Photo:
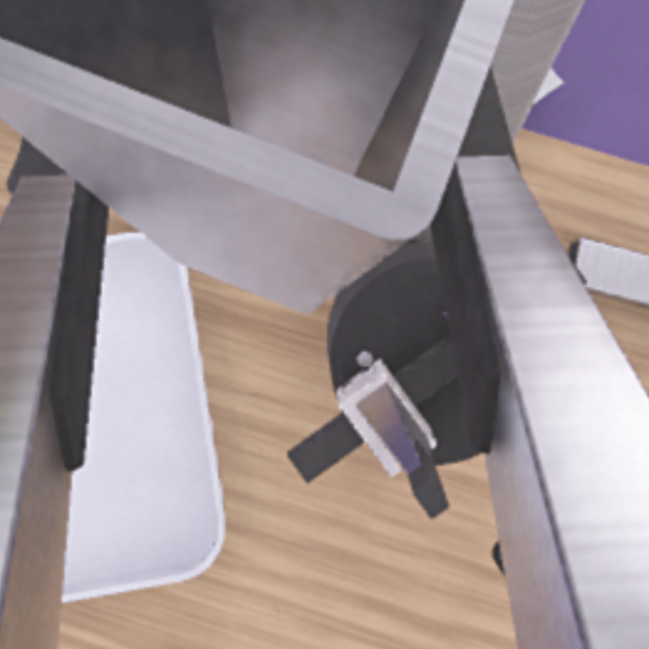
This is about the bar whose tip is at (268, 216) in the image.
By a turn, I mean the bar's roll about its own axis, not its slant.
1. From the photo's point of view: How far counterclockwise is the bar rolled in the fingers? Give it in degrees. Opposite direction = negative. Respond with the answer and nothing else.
-24
